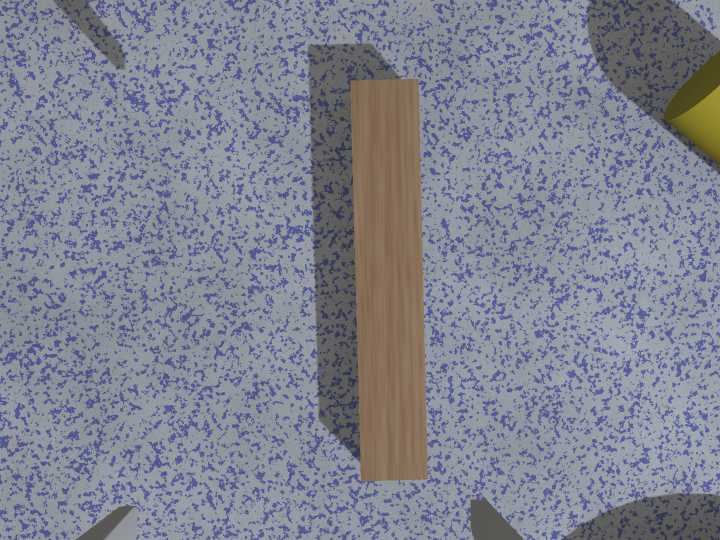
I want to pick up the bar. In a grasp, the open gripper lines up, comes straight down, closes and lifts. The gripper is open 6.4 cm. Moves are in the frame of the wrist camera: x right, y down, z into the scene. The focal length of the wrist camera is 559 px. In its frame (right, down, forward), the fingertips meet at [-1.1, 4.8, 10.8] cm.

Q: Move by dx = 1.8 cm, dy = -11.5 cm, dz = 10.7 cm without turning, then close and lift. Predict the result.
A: It's held firmly, and lifts cleanly.

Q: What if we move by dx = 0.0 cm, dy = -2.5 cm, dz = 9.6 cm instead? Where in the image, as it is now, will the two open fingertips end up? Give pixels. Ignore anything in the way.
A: [242, 333] and [418, 331]

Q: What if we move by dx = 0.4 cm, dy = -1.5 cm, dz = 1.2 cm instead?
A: [177, 428] and [478, 422]

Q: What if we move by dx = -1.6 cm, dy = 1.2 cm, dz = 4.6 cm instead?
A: [145, 489] and [379, 485]

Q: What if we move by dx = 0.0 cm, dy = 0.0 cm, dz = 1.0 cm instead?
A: [155, 500] and [461, 494]

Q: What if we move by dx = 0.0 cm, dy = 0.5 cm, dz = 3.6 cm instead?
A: [193, 475] and [442, 470]

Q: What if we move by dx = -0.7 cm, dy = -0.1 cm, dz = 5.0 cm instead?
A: [184, 438] and [411, 434]

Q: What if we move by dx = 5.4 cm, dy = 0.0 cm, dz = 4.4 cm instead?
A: [401, 447] and [636, 443]
